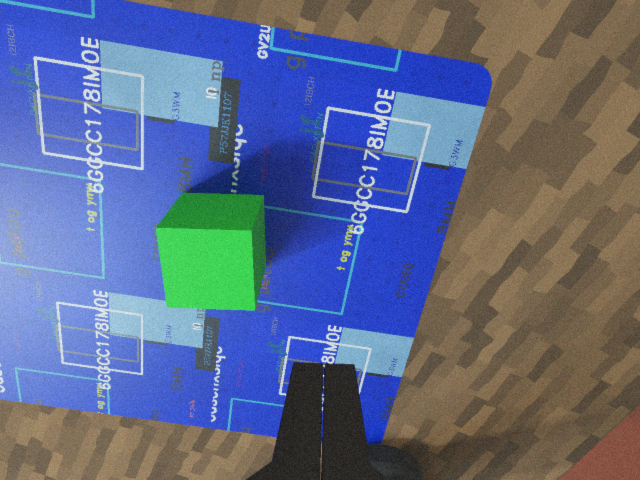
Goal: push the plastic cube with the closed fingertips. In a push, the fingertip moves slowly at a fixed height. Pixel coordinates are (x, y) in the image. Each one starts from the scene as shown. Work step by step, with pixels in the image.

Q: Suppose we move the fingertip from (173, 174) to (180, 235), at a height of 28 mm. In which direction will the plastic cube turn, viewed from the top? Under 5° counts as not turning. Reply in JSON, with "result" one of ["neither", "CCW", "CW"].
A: Center of mass: (217, 249)
Looking along the push, its line passes 21 mm right of the center of mass.
Pushing on the right turns it counterclockwise.
Answer: {"result": "CCW"}

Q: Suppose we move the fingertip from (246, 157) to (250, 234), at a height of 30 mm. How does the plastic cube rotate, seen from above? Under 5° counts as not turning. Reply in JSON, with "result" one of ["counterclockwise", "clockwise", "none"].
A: Center of mass: (217, 249)
Looking along the push, its line passes 21 mm left of the center of mass.
Pushing on the left turns it clockwise.
Answer: {"result": "clockwise"}

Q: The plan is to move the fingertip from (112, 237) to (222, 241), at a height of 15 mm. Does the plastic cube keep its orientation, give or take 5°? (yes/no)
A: Center of mass: (217, 249)
The line of the push goes through the center of mass.
That leaves almost no lever to turn it.
Answer: yes

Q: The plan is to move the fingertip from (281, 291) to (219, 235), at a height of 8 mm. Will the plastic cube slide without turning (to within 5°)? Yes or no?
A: Center of mass: (217, 249)
Looking along the push, its line passes 1 mm left of the center of mass.
That leaves almost no lever to turn it.
Answer: Yes

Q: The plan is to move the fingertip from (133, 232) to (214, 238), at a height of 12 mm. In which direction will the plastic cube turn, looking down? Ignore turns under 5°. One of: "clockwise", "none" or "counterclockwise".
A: Center of mass: (217, 249)
The line of the push goes through the center of mass.
That leaves almost no lever to turn it.
Answer: none

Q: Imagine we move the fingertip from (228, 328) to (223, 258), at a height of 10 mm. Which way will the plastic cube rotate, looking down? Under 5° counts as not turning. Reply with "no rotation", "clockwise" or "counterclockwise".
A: Center of mass: (217, 249)
The line of the push goes through the center of mass.
That leaves almost no lever to turn it.
Answer: no rotation

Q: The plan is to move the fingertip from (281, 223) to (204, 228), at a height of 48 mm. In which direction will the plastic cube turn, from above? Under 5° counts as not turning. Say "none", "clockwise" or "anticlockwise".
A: Center of mass: (217, 249)
Looking along the push, its line passes 25 mm right of the center of mass.
Pushing on the right turns it counterclockwise.
Answer: anticlockwise

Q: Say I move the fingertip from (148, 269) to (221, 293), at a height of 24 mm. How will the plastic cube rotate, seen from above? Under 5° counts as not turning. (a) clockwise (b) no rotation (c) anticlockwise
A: Center of mass: (217, 249)
Looking along the push, its line passes 32 mm right of the center of mass.
Pushing on the right turns it counterclockwise.
Answer: c
